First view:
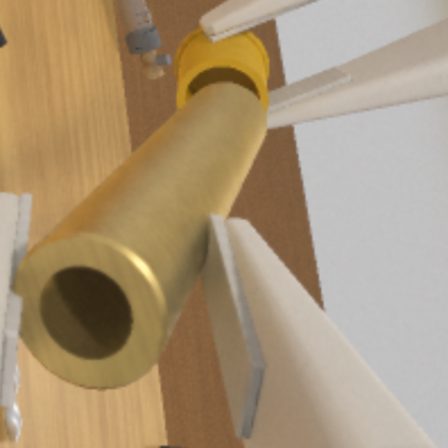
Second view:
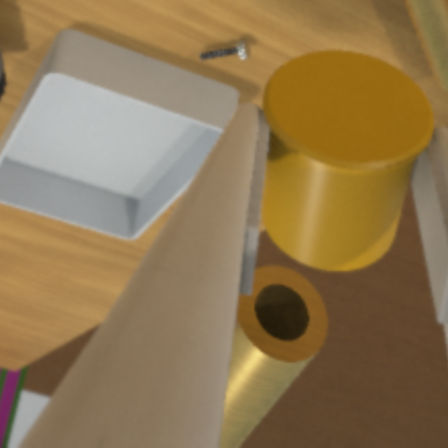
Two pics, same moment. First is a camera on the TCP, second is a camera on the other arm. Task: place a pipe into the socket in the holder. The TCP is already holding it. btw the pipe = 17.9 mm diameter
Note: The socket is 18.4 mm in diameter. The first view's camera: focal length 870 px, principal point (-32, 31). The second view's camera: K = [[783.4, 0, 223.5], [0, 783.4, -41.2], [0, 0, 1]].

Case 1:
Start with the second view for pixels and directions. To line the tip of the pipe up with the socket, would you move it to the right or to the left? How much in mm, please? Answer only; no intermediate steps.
5.0 mm right
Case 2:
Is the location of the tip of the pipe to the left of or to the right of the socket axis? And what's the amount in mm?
5.0 mm left
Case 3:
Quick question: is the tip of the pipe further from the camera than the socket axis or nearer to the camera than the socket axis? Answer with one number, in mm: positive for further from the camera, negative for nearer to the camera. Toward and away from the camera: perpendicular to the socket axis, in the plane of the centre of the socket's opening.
-2.8
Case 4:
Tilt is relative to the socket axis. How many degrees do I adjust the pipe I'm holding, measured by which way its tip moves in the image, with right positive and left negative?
-15.2°
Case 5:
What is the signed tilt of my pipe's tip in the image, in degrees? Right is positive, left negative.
15.2°
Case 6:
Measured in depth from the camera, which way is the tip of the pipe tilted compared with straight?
Toward the camera
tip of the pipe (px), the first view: (225, 121)
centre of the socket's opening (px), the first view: (222, 100)
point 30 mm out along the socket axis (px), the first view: (223, 152)
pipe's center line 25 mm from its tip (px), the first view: (207, 145)
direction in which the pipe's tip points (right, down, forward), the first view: [0.41, -0.10, 0.91]
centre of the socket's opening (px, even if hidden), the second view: (328, 211)
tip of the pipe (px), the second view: (282, 311)
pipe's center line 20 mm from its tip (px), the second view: (247, 359)
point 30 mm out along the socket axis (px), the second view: (308, 317)
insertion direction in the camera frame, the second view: [0.05, -0.84, -0.54]
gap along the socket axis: 26.0 mm
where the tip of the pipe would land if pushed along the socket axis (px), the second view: (296, 218)
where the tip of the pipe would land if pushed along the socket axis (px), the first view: (223, 79)
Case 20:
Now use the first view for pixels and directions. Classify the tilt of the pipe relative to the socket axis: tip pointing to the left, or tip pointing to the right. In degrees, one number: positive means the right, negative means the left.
+8.1
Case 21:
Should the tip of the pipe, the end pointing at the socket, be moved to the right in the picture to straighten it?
No
